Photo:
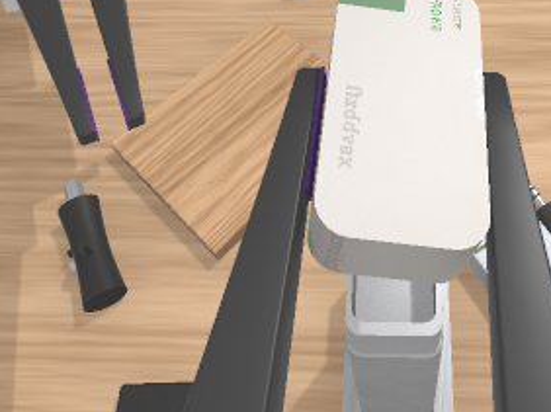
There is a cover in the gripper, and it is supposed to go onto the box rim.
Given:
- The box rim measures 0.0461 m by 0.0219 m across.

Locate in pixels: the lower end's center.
[392, 137]
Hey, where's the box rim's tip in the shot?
[394, 233]
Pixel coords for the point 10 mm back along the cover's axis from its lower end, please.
[401, 109]
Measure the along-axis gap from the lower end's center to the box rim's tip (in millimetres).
52 mm
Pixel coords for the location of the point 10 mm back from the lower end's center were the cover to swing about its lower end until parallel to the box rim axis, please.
[391, 109]
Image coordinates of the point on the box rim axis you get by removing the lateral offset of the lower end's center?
[390, 123]
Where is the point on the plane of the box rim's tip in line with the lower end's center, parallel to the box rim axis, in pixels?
[395, 245]
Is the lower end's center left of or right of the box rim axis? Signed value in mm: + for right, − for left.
0
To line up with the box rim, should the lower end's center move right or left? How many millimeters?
0 mm
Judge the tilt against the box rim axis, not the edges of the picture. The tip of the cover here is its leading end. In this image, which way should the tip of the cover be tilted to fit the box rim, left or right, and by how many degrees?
Right, 10 degrees
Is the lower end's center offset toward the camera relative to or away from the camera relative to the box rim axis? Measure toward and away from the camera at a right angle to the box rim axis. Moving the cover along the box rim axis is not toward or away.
toward
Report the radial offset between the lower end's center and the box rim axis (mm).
3 mm
